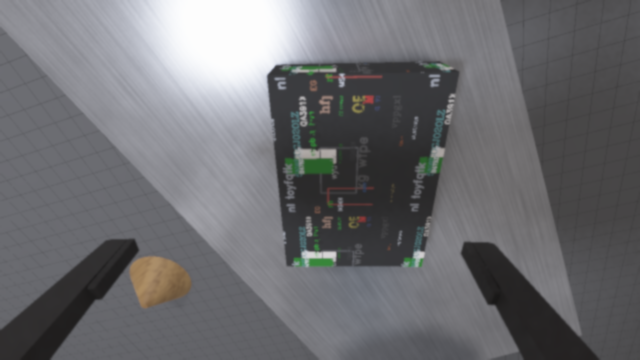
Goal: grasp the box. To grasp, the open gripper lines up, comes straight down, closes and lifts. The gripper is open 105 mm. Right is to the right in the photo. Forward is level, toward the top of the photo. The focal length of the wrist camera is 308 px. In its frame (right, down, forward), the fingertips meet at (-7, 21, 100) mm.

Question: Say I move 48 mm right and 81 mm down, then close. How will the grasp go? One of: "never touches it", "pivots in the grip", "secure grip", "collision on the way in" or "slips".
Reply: collision on the way in

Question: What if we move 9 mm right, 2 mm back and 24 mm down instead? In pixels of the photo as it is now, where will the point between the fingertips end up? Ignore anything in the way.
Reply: (325, 208)

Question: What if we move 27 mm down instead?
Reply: (303, 200)
